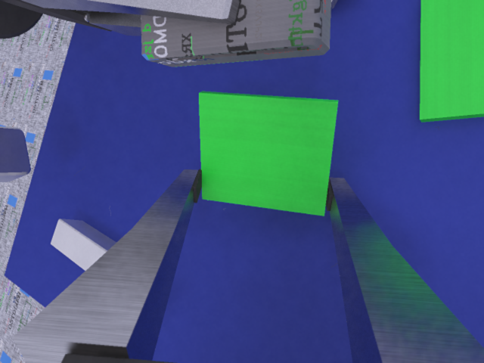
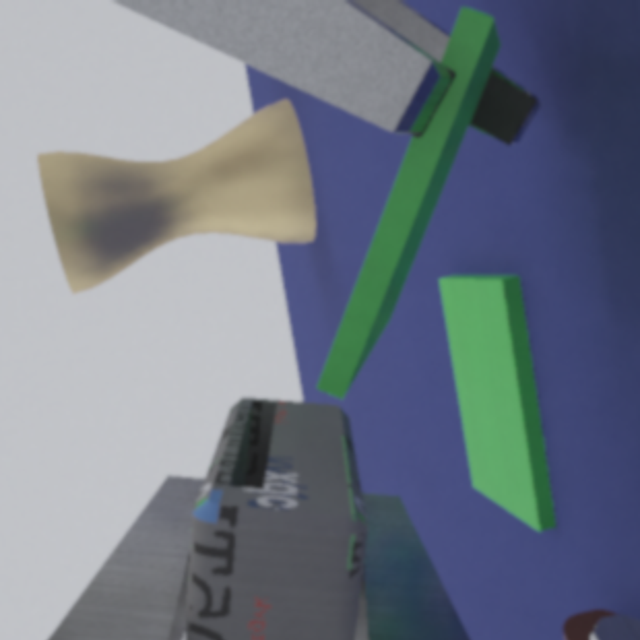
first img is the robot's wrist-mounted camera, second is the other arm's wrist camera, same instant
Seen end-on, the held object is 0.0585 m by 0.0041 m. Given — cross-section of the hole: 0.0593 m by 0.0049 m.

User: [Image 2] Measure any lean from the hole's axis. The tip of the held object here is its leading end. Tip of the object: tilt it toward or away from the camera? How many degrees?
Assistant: Toward, 7°

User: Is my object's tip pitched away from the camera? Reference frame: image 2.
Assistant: Yes.

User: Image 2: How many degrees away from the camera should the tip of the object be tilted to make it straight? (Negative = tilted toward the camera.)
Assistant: -7°

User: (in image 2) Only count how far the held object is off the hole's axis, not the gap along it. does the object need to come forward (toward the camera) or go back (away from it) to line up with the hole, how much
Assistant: forward, 8 mm

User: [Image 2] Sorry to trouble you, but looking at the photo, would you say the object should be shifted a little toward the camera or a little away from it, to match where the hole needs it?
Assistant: toward

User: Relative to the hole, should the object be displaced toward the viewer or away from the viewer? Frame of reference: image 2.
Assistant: Toward the viewer

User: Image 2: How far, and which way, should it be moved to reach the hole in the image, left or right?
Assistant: 15 mm left

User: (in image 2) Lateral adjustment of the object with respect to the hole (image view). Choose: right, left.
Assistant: Left

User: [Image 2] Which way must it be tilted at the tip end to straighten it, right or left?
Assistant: right

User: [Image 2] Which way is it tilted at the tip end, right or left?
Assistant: left

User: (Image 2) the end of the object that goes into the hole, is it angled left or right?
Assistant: left
